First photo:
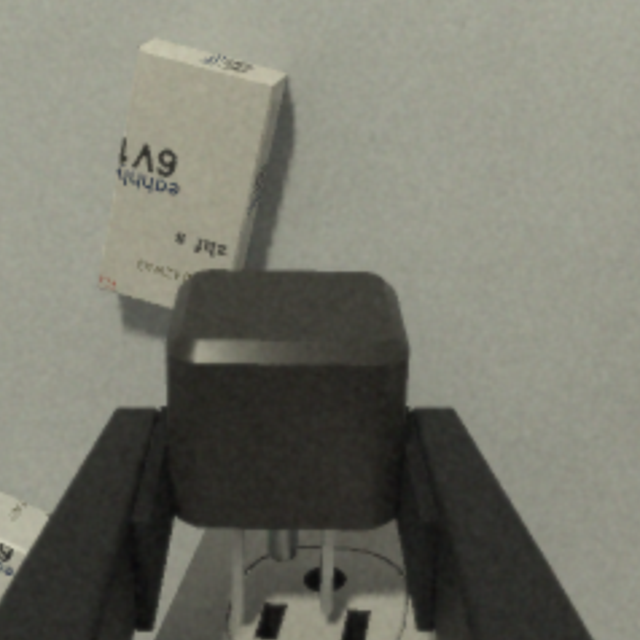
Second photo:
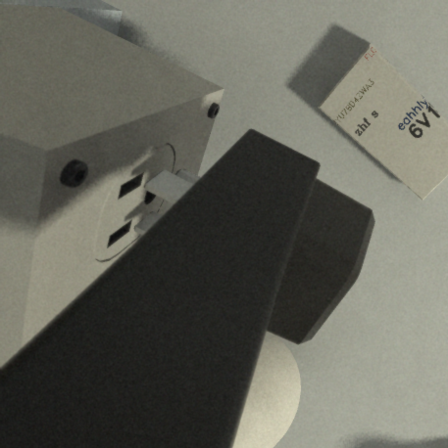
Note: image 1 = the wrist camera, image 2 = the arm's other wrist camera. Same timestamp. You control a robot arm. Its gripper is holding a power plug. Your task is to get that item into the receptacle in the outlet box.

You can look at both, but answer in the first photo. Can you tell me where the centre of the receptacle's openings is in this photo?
[318, 602]
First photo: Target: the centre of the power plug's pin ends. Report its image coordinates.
[282, 578]
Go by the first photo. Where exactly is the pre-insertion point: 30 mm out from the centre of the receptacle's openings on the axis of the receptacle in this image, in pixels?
[309, 425]
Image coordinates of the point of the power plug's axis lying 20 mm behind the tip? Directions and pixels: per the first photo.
[284, 465]
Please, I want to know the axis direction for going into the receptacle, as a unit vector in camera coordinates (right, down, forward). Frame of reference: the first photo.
[0.06, 0.95, 0.29]
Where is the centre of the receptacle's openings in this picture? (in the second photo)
[138, 201]
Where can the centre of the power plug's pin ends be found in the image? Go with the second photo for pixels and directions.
[161, 188]
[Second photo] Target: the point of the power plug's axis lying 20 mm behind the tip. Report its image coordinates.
[246, 230]
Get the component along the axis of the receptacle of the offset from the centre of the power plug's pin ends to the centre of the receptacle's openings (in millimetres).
3.8
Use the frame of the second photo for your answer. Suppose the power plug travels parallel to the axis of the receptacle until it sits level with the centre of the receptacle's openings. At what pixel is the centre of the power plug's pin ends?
[143, 180]
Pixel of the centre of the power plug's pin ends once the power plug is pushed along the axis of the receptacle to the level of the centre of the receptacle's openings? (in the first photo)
[283, 600]
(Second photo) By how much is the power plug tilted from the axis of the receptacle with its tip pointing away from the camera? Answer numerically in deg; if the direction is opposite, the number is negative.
-1
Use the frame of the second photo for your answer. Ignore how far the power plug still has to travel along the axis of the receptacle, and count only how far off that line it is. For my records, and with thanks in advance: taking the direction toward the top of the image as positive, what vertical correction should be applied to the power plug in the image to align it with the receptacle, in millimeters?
-4.6 mm
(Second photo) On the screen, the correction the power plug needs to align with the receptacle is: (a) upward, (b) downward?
(b) downward
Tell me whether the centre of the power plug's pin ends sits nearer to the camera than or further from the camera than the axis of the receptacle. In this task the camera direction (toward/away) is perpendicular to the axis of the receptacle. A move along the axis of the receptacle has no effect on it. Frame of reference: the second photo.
Nearer
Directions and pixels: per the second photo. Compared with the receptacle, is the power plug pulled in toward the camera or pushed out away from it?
Pulled in
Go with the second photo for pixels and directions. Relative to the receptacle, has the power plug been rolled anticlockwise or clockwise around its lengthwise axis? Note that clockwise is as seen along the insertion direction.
Anticlockwise
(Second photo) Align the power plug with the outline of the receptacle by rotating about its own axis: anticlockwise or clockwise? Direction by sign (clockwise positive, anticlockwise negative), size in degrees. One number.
11
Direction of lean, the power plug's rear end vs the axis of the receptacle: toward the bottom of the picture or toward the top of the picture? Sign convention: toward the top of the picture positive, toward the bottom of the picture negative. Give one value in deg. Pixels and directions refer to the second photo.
-5
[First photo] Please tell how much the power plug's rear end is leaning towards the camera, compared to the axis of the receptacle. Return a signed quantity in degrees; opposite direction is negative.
3
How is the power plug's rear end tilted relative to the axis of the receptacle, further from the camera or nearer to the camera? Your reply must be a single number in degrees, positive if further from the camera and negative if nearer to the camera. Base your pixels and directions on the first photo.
-3
